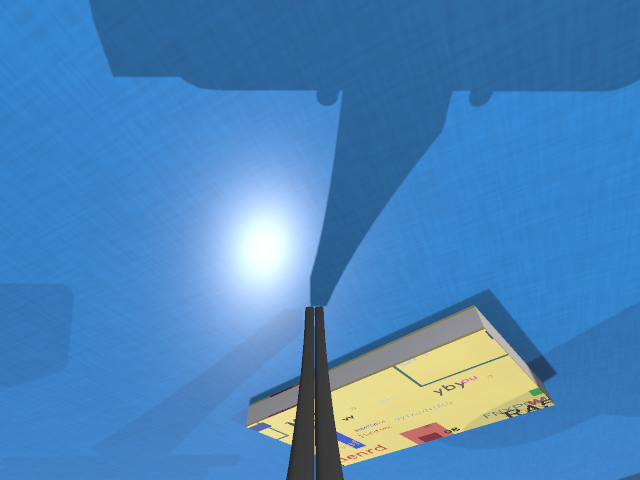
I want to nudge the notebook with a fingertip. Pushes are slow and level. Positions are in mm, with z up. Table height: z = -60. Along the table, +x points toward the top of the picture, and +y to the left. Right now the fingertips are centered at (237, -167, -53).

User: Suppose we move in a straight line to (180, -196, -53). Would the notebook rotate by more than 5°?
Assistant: No.

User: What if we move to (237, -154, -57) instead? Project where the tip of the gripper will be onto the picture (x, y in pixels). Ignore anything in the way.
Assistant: (280, 310)

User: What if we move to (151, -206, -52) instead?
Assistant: (390, 417)

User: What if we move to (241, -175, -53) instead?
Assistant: (338, 310)
